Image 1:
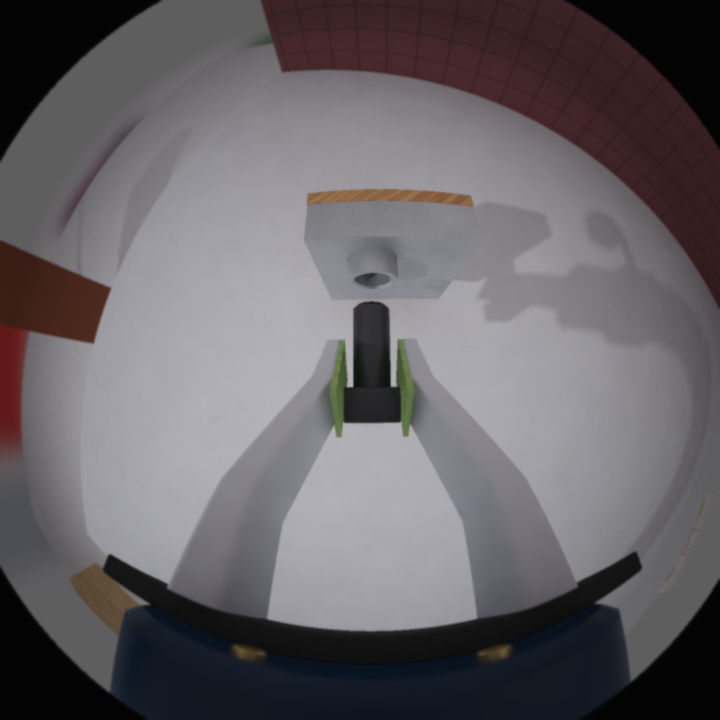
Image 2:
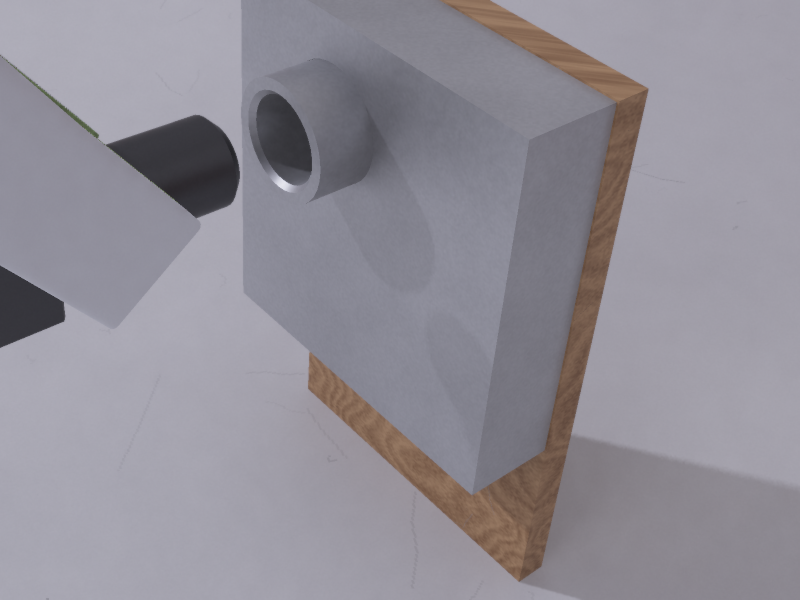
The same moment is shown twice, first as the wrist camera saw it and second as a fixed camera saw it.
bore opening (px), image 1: (372, 281)
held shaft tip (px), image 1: (371, 305)
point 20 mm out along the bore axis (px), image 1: (373, 322)
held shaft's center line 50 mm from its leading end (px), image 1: (372, 416)
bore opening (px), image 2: (279, 141)
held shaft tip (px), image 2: (219, 157)
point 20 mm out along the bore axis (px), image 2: (184, 177)
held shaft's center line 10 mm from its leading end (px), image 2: (169, 175)
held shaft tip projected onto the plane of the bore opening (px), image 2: (275, 137)
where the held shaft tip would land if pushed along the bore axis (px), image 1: (370, 281)
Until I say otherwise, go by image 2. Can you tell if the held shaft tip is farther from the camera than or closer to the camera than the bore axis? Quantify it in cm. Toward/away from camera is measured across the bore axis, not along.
farther, 0.06 cm
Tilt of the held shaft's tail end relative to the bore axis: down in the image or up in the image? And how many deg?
0°
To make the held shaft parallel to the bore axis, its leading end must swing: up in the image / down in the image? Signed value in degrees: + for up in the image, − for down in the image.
0
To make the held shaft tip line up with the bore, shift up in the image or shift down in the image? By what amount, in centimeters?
down, 0.10 cm
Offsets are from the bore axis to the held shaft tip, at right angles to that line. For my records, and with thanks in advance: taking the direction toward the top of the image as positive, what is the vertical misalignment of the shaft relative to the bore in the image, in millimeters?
+1.0 mm
